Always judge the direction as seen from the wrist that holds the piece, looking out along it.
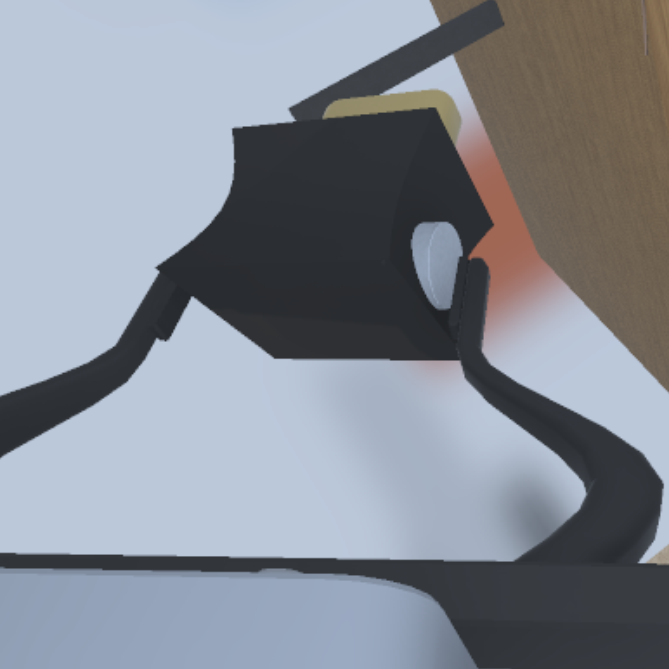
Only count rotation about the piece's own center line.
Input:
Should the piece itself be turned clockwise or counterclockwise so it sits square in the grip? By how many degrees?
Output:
10.6 degrees clockwise

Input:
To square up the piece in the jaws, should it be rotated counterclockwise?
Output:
No
